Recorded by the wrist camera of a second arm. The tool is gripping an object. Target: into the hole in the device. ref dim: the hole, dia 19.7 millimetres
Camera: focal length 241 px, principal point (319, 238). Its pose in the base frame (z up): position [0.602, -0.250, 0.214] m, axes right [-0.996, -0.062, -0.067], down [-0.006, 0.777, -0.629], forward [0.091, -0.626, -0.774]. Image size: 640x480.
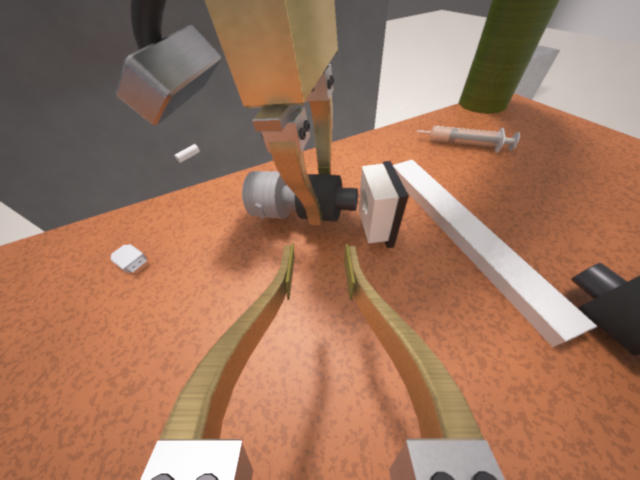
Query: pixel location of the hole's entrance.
(364, 201)
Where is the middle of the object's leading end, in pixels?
(356, 199)
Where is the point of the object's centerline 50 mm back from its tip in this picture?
(300, 196)
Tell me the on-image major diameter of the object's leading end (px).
22 px
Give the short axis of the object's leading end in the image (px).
3 px
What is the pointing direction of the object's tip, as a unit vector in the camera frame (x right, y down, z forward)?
[0.96, 0.10, -0.26]
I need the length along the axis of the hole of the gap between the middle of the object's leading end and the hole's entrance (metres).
0.0060 m
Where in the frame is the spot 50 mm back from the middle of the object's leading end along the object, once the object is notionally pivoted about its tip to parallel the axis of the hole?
(296, 207)
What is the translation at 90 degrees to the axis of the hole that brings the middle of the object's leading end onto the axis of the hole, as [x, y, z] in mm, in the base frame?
[-0.6, 3.3, -0.2]
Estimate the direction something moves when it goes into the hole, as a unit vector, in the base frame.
[-0.99, -0.17, 0.00]
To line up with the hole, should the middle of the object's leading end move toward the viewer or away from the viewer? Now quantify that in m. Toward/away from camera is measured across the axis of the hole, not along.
Unclear from this view: somewhere between 0.0120 m toward and 0.0040 m away. A closer look or another angle would help.
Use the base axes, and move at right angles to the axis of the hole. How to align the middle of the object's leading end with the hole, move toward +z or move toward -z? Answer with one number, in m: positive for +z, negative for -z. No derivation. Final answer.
-0.0002
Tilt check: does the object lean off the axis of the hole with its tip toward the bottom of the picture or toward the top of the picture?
Down
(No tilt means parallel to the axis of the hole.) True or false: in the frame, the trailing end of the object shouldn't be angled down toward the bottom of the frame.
False
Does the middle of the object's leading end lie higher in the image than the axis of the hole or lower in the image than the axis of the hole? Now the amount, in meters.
Higher, 0.0024 m
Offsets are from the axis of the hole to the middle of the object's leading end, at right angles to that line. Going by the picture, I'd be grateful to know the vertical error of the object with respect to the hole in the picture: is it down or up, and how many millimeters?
Up, 2.4 mm
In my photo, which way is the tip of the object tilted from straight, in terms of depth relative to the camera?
Toward the camera
